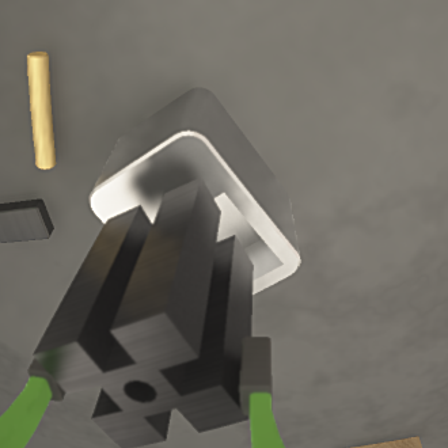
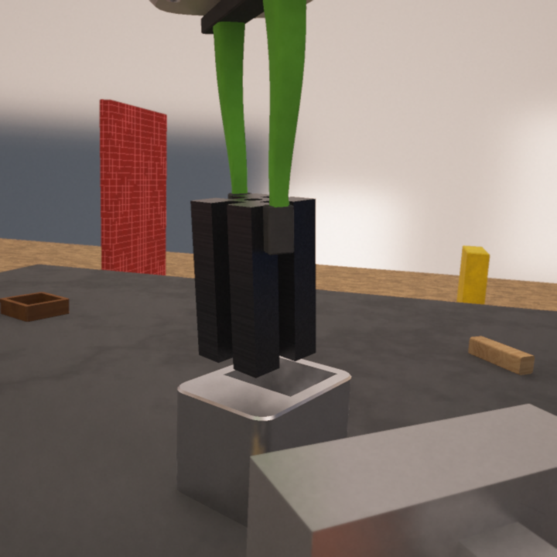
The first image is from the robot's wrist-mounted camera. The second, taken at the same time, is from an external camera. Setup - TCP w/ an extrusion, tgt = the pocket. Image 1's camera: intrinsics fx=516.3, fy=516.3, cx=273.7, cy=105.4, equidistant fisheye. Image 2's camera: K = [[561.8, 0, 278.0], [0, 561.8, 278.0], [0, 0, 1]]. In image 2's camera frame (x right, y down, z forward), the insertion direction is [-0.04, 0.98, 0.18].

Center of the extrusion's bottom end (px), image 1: (180, 243)
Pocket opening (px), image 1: (212, 254)
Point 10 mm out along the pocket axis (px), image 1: (210, 274)
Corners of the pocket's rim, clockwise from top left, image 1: (140, 242), (224, 192), (283, 264), (202, 306)
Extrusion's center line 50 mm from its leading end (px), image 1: (145, 371)
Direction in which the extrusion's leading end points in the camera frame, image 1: [-0.02, -0.27, 0.96]
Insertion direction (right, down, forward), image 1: [-0.06, -0.35, 0.94]
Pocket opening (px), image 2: (281, 374)
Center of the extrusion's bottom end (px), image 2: (257, 353)
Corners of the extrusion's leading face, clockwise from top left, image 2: (198, 355), (258, 333), (316, 352), (255, 378)
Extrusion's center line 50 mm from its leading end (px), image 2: (253, 216)
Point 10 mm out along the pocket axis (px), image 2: (282, 349)
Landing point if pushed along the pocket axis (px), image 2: (256, 384)
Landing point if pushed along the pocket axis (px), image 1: (184, 220)
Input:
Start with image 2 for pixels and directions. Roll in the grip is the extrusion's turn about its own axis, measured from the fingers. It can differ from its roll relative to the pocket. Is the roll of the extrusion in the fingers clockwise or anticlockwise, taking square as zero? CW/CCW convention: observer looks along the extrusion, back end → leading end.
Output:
Anticlockwise
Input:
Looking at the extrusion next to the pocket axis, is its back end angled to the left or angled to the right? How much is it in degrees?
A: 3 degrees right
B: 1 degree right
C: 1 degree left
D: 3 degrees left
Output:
D
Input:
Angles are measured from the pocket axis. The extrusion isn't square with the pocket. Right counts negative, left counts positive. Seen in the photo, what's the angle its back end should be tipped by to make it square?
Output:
-3°
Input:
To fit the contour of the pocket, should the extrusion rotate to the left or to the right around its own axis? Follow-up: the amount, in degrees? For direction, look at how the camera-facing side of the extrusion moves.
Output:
Right, 8 degrees
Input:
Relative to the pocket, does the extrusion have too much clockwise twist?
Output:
Yes.
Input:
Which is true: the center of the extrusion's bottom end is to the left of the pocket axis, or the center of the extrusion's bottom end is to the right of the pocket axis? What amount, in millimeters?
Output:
Left, 9.2 mm
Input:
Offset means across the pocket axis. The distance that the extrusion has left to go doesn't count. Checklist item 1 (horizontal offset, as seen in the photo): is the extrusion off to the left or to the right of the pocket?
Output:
Left
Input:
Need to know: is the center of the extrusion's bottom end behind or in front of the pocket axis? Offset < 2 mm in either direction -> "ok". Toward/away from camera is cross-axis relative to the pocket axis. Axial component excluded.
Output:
In front
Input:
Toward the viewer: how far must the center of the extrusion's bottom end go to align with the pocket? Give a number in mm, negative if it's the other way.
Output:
-11.4
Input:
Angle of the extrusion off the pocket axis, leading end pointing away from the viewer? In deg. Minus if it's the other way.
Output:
+4
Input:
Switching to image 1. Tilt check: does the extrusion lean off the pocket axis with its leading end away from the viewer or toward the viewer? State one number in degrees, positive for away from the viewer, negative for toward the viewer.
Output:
+4
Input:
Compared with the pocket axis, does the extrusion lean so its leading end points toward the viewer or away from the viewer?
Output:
Away
